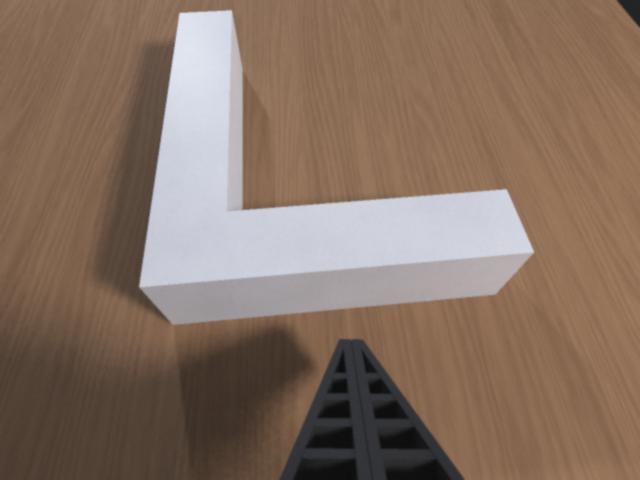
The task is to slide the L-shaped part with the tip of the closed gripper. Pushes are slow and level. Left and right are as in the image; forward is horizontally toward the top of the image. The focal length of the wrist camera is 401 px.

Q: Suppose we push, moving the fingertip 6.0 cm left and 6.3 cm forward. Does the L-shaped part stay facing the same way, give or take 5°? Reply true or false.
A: false

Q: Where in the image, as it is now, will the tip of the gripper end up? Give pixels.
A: (197, 203)

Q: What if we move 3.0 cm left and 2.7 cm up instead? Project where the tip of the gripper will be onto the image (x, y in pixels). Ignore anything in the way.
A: (243, 333)

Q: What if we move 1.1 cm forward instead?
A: (349, 327)

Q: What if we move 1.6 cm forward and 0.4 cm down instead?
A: (347, 316)

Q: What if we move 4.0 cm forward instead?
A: (346, 254)
